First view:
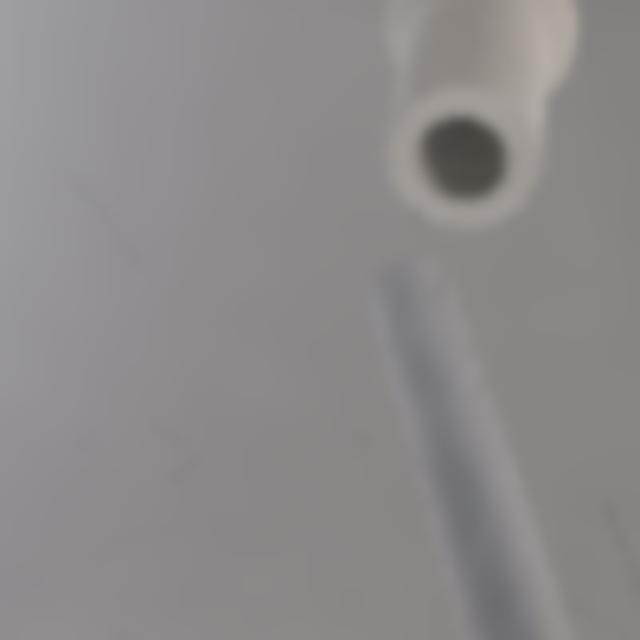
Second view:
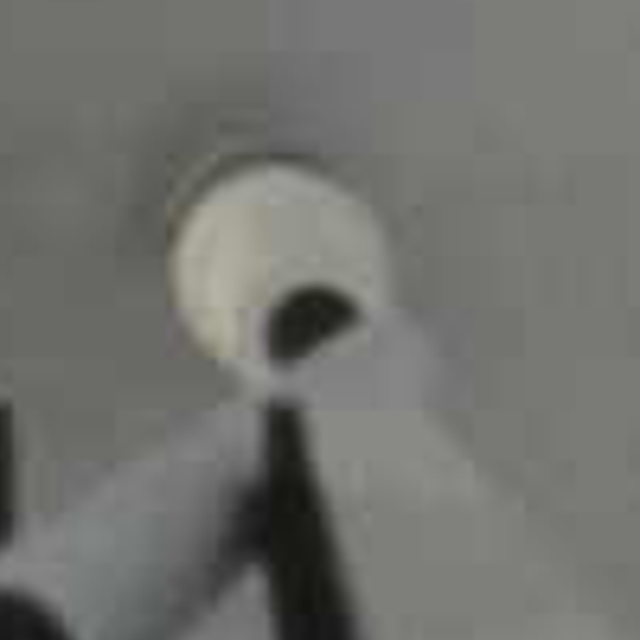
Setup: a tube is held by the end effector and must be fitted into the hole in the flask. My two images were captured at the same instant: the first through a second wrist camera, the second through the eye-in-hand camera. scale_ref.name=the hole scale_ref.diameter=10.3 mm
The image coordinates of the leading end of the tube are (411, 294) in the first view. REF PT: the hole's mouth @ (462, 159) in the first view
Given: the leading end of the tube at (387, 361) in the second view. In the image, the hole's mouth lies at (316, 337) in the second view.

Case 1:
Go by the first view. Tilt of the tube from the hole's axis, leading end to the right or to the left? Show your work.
Leading end at (411, 294)
30 mm back along its center line: (472, 491)
If it were straight, that would be at (381, 472)
The difference has a component of 93.2 px to the right
At about 11.64 px/mm, that's 93.2 / 11.64 = 8.0 mm
Its back end leans asin(8.0 / 30) = 15° that way, so its leading end points to the left
Answer: Left
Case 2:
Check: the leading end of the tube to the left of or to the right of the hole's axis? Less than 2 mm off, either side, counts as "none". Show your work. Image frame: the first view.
Leading end at (411, 294), hole at (462, 159)
Gap along the axis ≈ 24.6 mm
Pushed straight in, it lands at (430, 181)
Its miss has a component of 28.4 px to the left
Scale that way ≈ 9.25 px/mm
Offset = 28.4 / 9.25 = 3.1 mm
Answer: Left
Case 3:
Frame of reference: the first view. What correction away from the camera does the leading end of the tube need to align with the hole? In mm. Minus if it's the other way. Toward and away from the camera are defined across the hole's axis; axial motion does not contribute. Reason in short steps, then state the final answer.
The first view: leading end at (411, 294), hole at (462, 159)
The second view: leading end at (387, 361), hole at (316, 337)
Let g be the gap along the axis, d the offset away from the first view's camera, and s the offset to the right in the first view
s ≈ -3.1 mm
In the first view it looks 13.7 mm out along the axis: 0.44 g + 0.9 d + 0.02 s = 13.7
In the second view it looks 4.7 mm out along the axis: 0.22 g - 0.76 d - 0.62 s = 4.7
Solving: g = 24.3 mm, d = 3.4 mm
Answer: -3.4
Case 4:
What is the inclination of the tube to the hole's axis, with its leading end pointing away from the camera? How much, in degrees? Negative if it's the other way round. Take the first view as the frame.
-3
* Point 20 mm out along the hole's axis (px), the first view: (449, 249)
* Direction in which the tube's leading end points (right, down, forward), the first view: [-0.27, -0.68, 0.68]
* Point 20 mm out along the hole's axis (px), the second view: (339, 380)
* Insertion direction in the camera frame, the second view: [0.00, -0.04, 1.00]
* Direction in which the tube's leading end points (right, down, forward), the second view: [0.25, 0.05, 0.97]
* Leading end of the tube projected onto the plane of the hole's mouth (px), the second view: (353, 310)
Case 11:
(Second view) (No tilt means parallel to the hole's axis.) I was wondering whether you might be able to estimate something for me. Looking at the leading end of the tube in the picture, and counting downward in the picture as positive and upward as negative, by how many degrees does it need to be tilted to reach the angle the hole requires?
-5°
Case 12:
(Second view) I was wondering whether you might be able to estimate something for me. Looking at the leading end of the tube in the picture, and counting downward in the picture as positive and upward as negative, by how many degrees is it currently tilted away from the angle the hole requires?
+5°
